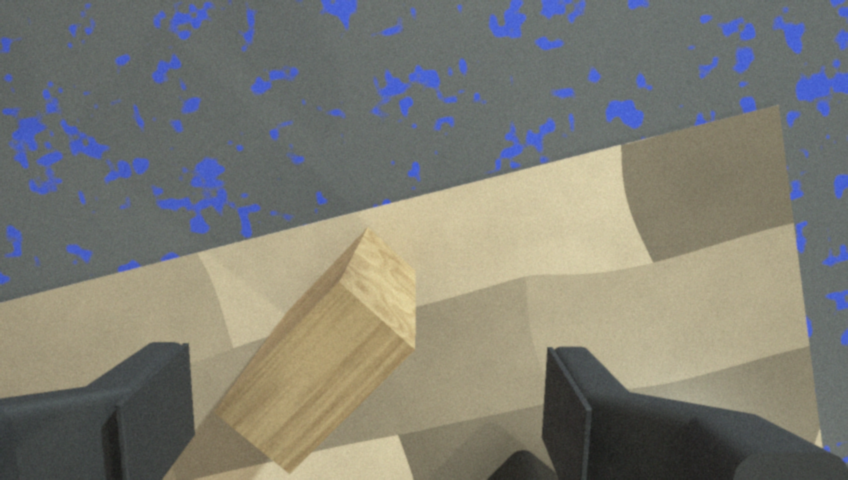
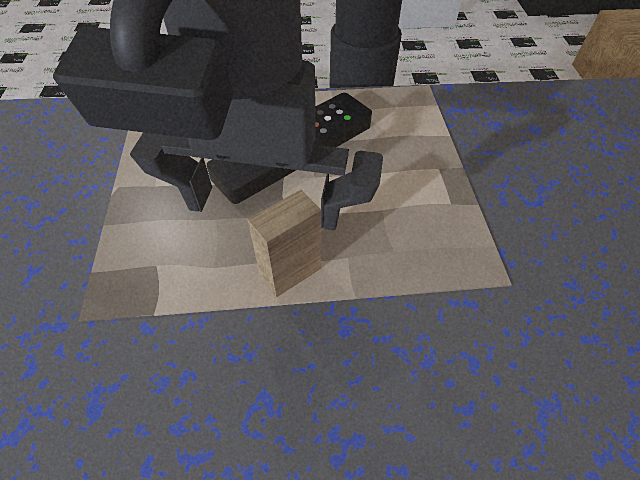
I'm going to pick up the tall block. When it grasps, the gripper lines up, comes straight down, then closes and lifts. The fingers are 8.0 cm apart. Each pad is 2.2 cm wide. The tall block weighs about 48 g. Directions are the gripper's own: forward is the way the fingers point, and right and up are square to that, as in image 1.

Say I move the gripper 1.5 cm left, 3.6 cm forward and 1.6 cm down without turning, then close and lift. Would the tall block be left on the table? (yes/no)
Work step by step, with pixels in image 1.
Open fingertips: (192, 383) and (462, 385)
Their height above the table: 4.4 cm
Way in: clear.
The fingers overlap it by 3.2 cm from their tips.
Width at the pads: 3.4 cm
Once gripped, the pads press on it about 15° from head-on.
Weight: about 48 g
Center of mass: (336, 326), 1.6 cm horizontally from the middle of where it's gripped
The pads can hold that.
Answer: no

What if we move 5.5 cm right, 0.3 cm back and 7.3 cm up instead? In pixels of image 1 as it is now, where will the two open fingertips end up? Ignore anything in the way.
(443, 54) and (841, 61)

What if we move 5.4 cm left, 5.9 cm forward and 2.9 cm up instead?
(91, 220) and (342, 224)

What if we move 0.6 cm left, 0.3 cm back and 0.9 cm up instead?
(158, 357) and (522, 361)

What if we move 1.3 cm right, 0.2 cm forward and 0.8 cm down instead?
(255, 418) and (595, 421)
